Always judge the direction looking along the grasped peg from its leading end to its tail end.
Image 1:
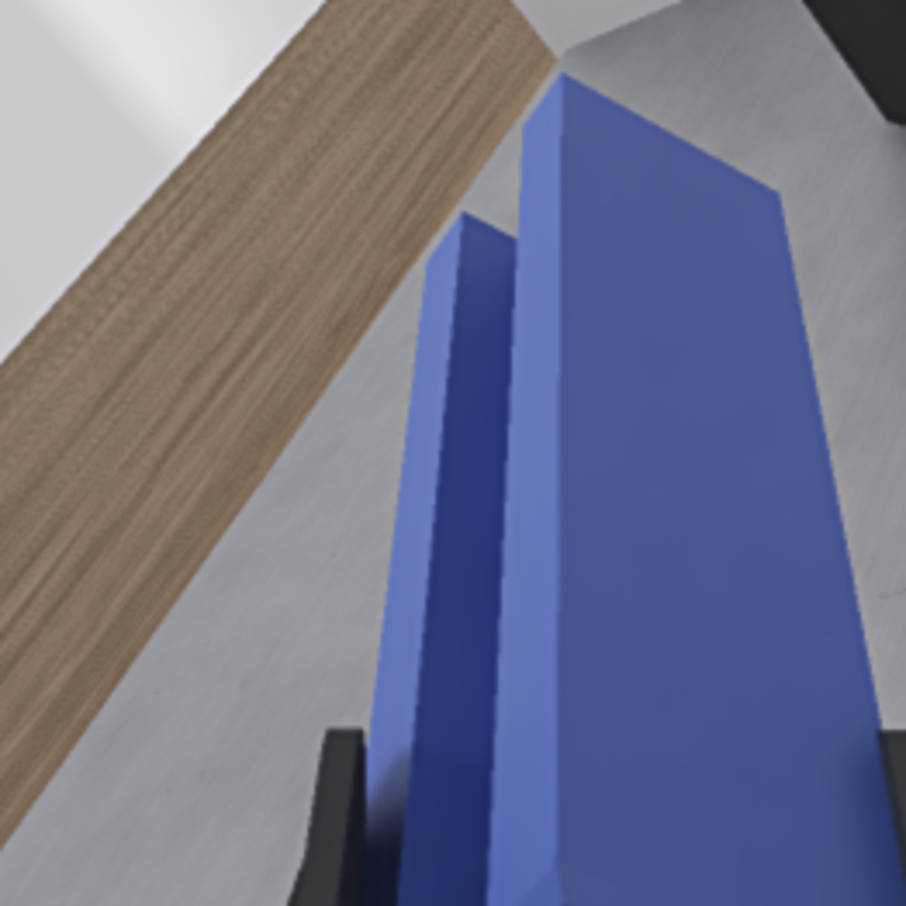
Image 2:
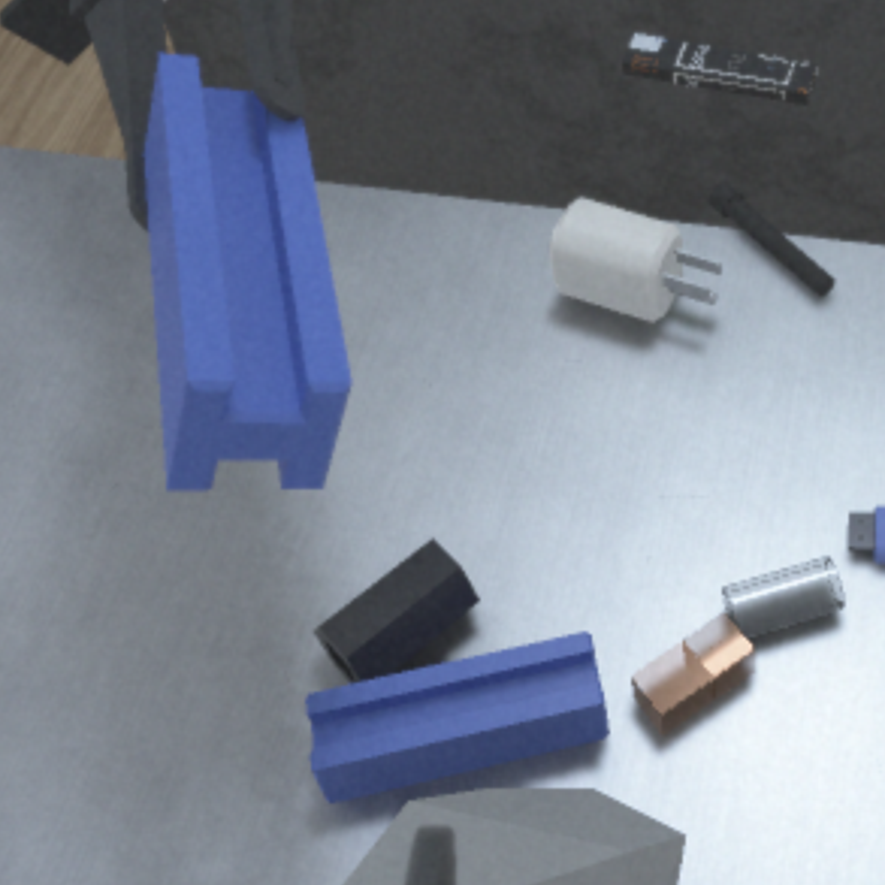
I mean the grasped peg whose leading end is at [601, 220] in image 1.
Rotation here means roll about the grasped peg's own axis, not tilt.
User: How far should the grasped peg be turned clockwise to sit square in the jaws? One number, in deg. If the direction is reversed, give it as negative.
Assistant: +31
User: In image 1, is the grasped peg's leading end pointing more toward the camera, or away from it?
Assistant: Away
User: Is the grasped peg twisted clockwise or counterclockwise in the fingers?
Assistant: Counterclockwise
